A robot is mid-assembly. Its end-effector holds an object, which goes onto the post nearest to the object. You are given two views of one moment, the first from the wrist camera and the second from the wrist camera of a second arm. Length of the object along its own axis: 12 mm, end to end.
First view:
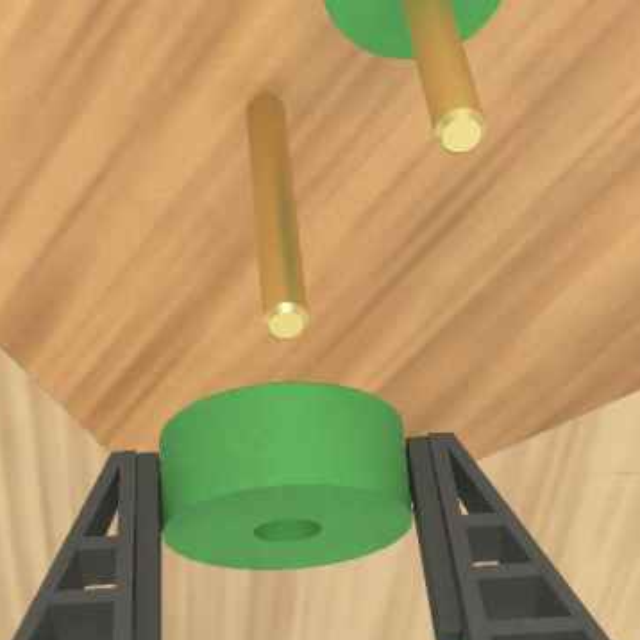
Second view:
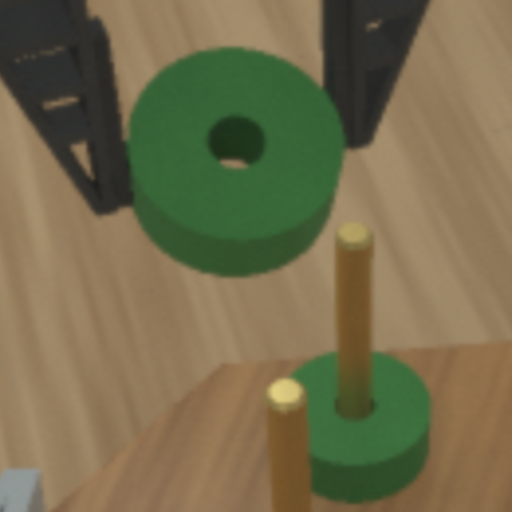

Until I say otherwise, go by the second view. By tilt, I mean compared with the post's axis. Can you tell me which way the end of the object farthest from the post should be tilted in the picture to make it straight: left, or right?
Left

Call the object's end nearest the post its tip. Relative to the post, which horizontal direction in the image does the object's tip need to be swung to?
Right

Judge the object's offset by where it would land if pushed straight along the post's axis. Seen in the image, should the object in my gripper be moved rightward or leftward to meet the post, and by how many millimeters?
Rightward, 5.4 mm

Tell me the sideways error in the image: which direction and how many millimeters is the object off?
Left, 5.4 mm

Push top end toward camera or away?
away

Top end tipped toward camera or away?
toward

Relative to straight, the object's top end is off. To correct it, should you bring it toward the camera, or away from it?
away

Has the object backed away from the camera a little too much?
Yes
